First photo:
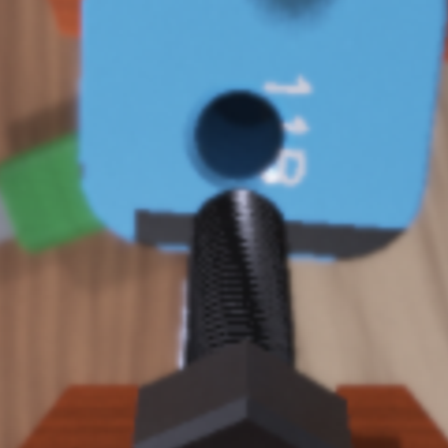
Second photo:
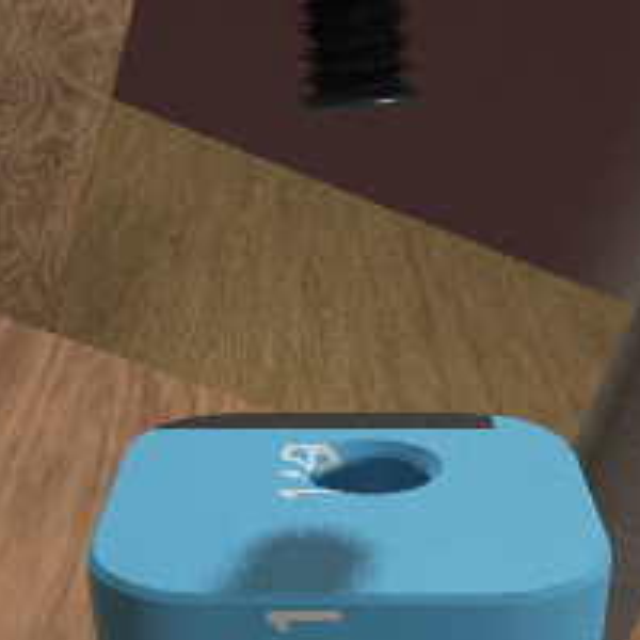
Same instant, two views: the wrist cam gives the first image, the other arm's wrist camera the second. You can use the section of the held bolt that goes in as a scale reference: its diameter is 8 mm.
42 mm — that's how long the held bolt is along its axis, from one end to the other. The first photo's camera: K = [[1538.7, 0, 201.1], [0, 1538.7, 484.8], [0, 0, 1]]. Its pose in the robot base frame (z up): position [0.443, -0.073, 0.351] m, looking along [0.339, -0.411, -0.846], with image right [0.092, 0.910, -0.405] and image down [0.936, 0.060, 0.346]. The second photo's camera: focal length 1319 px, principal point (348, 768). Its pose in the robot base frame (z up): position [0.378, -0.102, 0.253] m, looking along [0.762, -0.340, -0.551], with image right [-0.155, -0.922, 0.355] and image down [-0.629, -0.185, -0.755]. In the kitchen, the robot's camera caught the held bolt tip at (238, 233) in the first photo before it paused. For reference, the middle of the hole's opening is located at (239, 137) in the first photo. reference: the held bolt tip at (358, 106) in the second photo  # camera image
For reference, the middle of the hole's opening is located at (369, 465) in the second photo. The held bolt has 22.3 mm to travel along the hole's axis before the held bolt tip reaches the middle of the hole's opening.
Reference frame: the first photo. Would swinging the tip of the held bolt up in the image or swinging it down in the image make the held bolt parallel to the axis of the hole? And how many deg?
down, 6°
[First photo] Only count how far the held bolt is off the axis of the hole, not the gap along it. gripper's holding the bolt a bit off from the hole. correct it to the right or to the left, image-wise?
to the left
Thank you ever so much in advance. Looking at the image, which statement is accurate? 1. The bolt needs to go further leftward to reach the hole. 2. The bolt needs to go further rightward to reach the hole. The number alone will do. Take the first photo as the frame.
1
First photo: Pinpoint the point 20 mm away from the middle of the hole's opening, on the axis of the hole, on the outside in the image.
(230, 193)
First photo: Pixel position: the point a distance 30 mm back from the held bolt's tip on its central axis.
(238, 411)
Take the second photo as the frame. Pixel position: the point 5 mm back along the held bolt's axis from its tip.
(354, 13)
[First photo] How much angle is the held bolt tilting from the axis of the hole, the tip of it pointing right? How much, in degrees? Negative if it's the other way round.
-2
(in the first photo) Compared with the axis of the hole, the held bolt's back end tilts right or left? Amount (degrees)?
right, 2°
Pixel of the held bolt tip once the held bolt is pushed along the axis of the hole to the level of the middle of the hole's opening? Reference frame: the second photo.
(356, 452)
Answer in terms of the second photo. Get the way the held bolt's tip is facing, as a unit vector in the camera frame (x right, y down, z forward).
[0.04, 0.88, 0.48]
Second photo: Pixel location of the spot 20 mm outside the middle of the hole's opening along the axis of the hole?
(372, 154)
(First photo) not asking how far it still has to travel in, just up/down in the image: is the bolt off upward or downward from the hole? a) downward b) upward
a
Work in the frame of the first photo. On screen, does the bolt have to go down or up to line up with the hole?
Up
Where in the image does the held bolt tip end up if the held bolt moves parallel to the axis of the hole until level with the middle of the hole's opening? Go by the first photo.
(246, 165)
